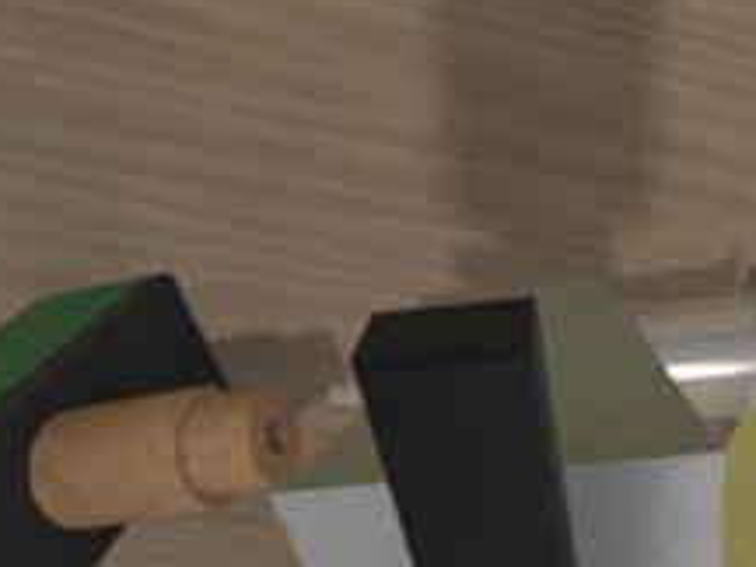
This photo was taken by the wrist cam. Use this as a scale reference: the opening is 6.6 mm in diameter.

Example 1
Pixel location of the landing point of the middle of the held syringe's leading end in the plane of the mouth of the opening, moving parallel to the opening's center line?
(296, 401)
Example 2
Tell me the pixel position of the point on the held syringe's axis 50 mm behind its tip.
(605, 368)
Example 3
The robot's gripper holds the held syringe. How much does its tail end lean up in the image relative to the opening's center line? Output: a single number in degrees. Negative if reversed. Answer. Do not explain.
-4
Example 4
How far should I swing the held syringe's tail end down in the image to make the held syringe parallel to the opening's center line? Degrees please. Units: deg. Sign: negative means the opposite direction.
-4
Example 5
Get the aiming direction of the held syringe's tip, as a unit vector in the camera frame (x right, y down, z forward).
[-0.99, 0.10, 0.06]
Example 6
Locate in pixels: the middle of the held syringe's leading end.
(333, 395)
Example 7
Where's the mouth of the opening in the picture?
(276, 436)
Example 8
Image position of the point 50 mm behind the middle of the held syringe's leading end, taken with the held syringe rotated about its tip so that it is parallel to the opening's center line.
(602, 350)
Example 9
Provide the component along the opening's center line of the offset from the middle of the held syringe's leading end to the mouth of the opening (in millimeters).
7.2 mm
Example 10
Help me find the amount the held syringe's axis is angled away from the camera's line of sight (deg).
69°
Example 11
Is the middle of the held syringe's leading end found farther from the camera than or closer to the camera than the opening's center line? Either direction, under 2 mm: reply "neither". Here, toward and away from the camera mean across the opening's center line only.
farther
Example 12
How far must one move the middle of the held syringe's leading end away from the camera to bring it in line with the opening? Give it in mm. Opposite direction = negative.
-8.6
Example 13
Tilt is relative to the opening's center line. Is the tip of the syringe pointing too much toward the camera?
Yes
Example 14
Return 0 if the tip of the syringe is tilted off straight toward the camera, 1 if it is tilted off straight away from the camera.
0
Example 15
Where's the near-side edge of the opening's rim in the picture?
(266, 438)
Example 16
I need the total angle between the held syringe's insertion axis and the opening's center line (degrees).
5°
